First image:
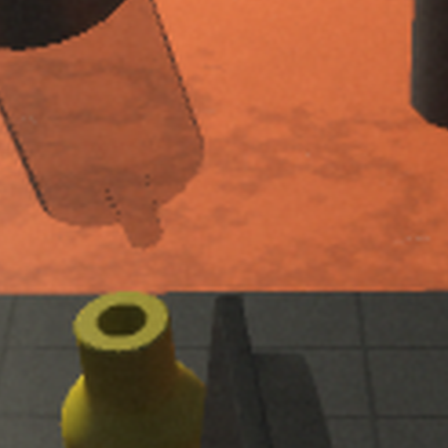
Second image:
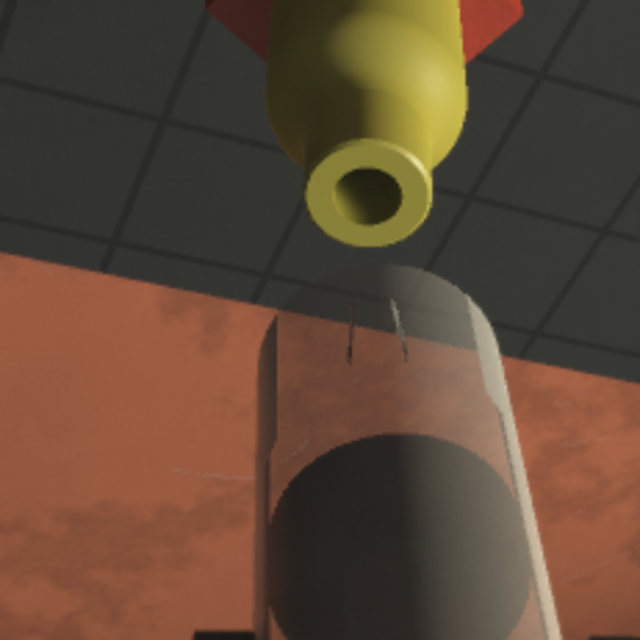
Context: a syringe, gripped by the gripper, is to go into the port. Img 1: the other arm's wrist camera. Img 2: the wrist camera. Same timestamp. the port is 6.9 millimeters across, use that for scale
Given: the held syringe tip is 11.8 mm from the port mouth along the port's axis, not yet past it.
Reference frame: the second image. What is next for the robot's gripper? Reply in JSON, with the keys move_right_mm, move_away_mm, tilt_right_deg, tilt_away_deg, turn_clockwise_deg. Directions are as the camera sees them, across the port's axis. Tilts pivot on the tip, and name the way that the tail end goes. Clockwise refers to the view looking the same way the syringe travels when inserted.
{"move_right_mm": -0.4, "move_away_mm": -5.1, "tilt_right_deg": -2, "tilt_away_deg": 10, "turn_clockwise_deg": 0}
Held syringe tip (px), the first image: (146, 237)
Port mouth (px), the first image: (121, 320)
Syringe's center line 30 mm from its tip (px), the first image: (73, 50)
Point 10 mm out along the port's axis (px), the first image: (112, 261)
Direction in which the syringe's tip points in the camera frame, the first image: [0.33, 0.74, 0.59]
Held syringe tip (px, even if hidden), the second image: (373, 312)
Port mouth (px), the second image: (367, 196)
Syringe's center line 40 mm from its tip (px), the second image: (398, 560)
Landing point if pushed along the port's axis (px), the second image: (372, 239)
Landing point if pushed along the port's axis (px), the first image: (156, 306)
